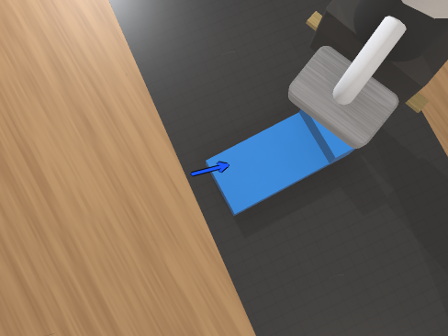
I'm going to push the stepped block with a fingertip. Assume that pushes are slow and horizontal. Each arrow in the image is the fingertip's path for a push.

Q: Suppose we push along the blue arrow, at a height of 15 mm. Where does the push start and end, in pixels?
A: From [192, 174] to [226, 165]

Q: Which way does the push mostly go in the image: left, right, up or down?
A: right

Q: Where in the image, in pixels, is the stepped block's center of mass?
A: [289, 151]

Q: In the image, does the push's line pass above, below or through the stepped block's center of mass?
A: Through it

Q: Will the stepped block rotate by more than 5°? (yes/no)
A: no
